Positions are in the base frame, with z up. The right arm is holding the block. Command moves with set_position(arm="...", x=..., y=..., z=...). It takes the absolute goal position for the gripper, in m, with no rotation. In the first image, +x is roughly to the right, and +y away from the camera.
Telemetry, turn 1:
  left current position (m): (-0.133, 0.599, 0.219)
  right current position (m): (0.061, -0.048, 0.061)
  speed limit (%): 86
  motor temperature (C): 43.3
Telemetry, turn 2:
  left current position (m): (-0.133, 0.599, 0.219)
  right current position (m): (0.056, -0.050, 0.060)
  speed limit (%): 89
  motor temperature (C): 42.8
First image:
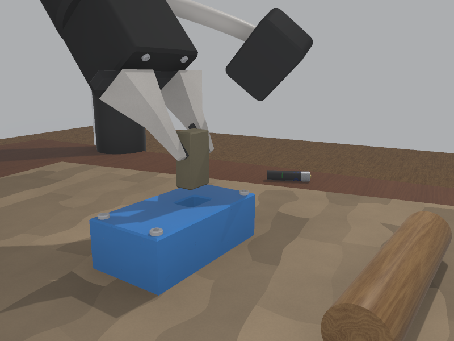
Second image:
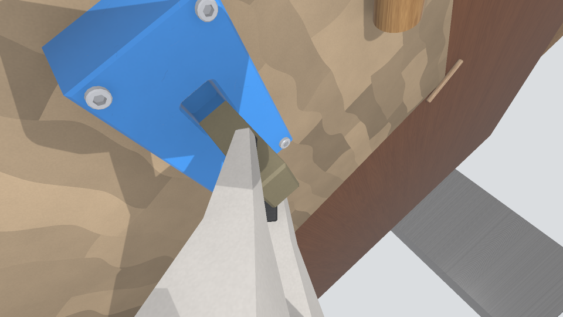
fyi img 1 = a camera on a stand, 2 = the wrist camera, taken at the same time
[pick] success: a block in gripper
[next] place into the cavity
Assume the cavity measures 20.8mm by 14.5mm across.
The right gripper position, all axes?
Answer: (0.056, -0.050, 0.060)

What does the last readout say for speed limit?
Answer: 89%

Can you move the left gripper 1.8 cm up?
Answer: set_position(arm="left", x=-0.133, y=0.599, z=0.237)
